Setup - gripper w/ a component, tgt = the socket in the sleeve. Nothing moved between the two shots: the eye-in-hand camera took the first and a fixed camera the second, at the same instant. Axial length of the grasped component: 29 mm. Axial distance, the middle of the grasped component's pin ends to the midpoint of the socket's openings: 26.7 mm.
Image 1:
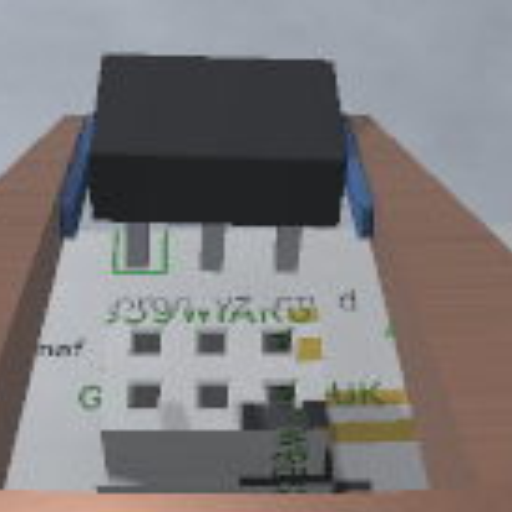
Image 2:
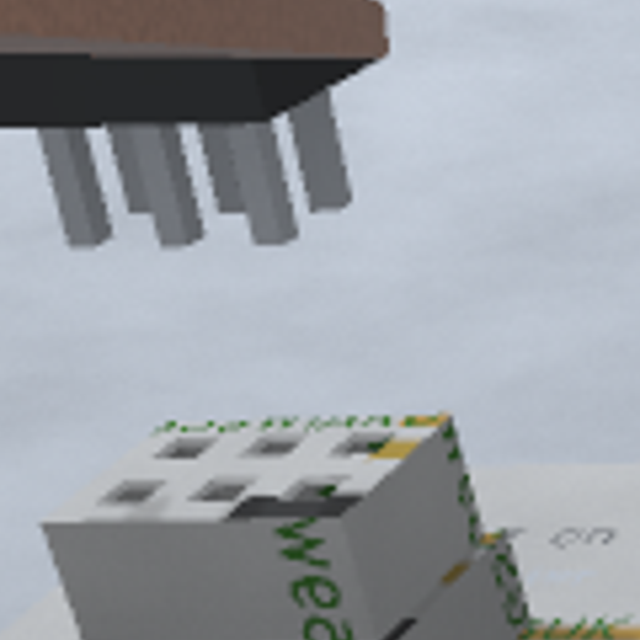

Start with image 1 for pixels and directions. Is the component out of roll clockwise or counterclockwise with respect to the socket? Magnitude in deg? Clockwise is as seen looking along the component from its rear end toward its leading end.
1 deg clockwise
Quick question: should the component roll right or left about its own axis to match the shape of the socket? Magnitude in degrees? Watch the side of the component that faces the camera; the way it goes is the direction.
1 deg right
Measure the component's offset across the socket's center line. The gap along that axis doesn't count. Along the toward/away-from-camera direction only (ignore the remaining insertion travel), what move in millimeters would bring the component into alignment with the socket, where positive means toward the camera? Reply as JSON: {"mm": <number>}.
{"mm": 7.3}
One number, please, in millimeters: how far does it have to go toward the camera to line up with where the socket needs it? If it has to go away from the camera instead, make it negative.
+7.3 mm
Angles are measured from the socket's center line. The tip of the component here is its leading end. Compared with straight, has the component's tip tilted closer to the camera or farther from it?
Closer to the camera.
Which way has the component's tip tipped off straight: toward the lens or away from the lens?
Toward the lens, by 2°.
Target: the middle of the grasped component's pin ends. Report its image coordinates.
(211, 238)
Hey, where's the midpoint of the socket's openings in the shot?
(213, 367)
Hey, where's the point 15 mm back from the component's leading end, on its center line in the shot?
(215, 170)
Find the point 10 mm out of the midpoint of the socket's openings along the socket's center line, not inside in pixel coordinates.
(213, 333)
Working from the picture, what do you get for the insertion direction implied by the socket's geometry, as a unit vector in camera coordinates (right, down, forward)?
[0.00, 0.78, 0.62]
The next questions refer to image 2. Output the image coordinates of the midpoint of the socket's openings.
(248, 467)
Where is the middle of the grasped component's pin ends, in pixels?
(211, 224)
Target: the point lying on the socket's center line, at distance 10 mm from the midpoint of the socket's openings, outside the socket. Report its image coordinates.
(223, 387)
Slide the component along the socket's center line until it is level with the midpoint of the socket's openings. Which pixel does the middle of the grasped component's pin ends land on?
(278, 440)
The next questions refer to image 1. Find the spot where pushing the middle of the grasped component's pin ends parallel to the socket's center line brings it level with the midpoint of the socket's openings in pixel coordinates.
(212, 336)
